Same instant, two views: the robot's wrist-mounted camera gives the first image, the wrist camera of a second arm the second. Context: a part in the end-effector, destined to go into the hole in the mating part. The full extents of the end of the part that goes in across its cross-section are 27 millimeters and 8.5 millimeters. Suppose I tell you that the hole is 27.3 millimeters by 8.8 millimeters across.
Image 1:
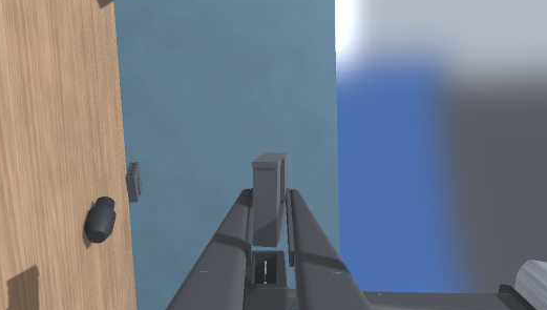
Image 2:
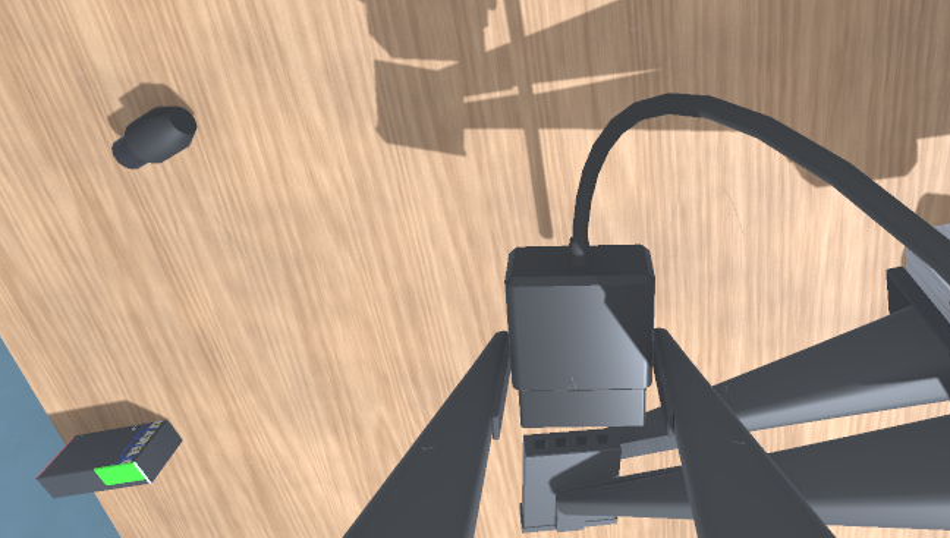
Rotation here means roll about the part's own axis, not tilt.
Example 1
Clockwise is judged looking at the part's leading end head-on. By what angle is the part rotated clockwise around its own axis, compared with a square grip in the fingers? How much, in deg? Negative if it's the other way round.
-8
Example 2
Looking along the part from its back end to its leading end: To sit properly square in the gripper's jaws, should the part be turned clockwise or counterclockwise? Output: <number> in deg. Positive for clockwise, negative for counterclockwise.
-8
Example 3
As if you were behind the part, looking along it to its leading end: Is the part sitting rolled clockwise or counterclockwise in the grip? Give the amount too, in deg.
8° clockwise
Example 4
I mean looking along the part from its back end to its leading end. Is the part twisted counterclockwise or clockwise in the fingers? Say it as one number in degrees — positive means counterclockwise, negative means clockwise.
-8
